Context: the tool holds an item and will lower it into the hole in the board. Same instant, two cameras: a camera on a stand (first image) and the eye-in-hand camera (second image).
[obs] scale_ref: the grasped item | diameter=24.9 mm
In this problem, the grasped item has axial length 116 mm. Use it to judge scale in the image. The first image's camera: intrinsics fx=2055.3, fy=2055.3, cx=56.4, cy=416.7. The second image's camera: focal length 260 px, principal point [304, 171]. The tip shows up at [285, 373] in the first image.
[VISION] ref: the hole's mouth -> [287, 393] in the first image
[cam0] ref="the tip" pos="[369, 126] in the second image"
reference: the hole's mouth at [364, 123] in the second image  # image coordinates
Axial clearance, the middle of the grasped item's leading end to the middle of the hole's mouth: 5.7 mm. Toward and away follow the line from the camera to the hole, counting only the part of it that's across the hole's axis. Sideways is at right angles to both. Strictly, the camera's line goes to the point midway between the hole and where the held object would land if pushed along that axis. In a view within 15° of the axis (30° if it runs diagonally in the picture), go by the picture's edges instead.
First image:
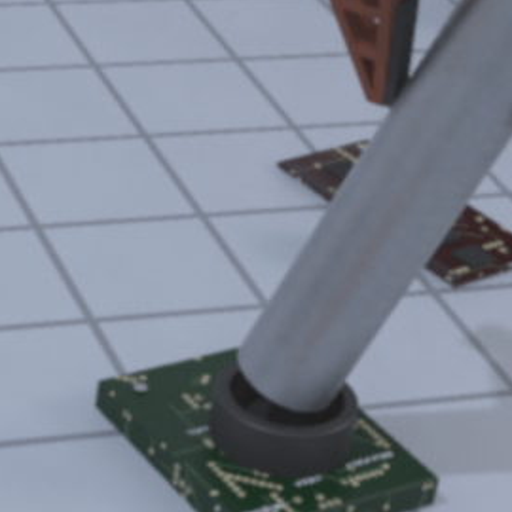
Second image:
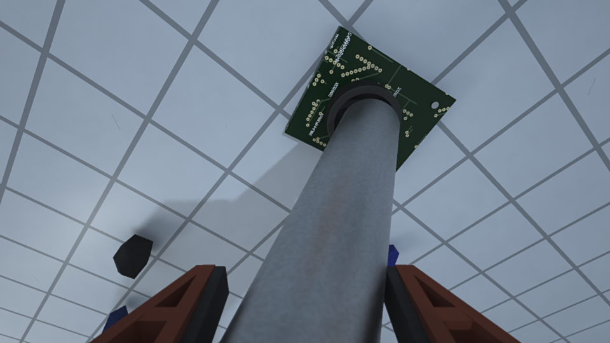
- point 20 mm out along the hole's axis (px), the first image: [300, 321]
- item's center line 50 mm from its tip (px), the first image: [390, 213]
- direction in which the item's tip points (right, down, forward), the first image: [-0.39, 0.69, 0.61]
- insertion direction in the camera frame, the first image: [-0.09, 0.82, 0.56]
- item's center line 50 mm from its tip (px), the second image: [347, 198]
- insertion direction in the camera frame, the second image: [0.00, -0.52, 0.86]
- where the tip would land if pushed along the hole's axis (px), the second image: [366, 122]
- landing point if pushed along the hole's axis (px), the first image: [281, 393]

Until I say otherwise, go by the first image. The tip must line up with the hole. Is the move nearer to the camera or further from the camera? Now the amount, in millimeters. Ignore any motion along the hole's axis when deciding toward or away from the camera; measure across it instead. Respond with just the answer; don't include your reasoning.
further, 0.4 mm

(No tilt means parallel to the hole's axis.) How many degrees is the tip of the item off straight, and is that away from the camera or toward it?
3°, away from the camera

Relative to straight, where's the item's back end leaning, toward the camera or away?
It's leaning toward the camera.

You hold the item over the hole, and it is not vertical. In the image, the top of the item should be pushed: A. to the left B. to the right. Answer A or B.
A

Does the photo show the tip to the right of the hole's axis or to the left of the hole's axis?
left
